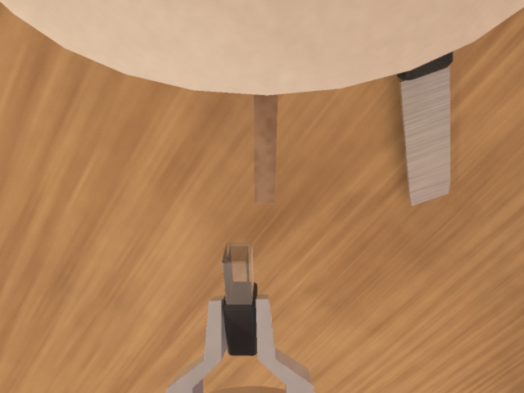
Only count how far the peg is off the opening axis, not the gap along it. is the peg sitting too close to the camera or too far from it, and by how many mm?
too close to the camera, 1.8 mm
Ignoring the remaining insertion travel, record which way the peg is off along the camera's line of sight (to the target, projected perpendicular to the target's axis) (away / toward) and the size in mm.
Toward, 1.8 mm
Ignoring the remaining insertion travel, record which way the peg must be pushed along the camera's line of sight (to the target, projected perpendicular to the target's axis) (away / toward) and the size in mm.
Away, 1.8 mm
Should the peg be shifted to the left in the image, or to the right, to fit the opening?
It should be shifted to the left.
